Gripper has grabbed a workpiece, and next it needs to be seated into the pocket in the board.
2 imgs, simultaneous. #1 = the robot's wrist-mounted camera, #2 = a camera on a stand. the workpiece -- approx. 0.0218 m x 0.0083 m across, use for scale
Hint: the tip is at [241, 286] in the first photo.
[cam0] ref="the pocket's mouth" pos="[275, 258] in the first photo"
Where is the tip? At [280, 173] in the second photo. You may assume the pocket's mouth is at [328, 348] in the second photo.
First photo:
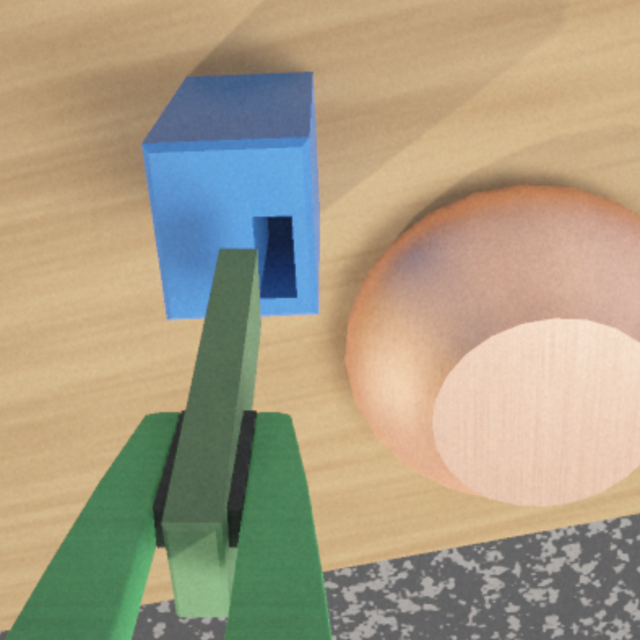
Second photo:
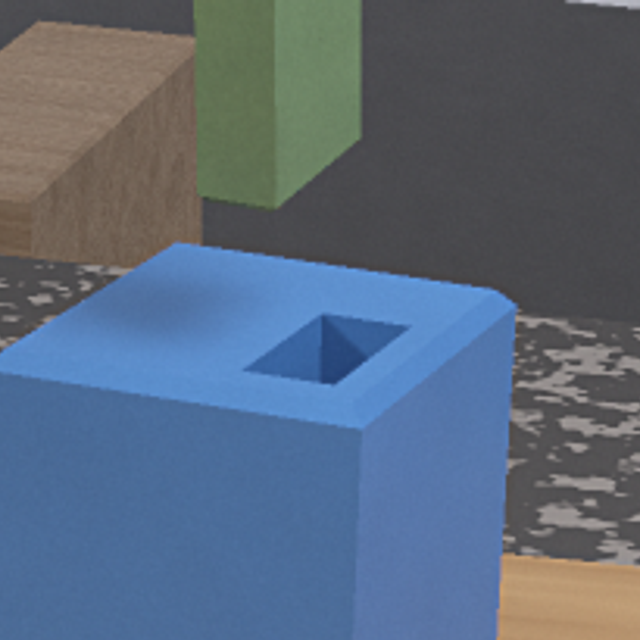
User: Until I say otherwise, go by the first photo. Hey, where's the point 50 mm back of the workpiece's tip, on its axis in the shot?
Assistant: [212, 476]
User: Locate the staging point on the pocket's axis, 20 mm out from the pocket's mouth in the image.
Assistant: [269, 303]
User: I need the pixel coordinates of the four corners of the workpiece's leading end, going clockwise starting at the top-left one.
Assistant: [223, 249], [254, 249], [258, 320], [229, 320]
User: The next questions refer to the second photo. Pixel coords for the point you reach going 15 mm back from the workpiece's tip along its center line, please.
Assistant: [279, 25]
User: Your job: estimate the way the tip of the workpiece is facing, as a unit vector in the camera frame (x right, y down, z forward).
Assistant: [-0.04, 0.83, 0.55]
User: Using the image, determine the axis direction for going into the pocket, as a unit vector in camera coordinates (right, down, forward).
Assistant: [-0.07, 0.89, 0.46]
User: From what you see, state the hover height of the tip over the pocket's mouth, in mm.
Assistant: 16.2 mm
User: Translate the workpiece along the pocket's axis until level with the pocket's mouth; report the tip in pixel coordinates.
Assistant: [275, 333]
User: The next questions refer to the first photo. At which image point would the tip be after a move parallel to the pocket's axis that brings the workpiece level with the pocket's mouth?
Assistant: [248, 251]
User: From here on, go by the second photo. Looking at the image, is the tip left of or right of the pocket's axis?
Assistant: Left
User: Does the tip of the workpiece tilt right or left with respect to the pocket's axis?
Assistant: Right
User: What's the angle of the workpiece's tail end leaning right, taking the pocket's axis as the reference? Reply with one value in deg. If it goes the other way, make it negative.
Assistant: -2
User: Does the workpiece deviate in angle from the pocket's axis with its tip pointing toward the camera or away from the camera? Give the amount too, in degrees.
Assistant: Away, 6°
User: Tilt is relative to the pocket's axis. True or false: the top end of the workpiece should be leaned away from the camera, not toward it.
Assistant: True
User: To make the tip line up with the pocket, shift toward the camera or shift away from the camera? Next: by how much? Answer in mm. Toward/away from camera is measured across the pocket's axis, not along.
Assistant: Toward, 4.4 mm
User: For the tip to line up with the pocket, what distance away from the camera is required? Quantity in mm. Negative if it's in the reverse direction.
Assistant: -4.4
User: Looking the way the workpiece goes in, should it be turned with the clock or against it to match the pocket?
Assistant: Against it
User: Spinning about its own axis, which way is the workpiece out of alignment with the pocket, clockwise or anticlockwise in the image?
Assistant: It's out clockwise.
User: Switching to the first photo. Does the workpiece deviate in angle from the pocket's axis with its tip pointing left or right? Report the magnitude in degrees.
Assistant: Left, 1°
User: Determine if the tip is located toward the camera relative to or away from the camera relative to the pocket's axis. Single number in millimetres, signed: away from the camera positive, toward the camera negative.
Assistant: -0.9
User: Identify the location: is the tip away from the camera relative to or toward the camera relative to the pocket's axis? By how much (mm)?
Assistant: Toward, 0.9 mm
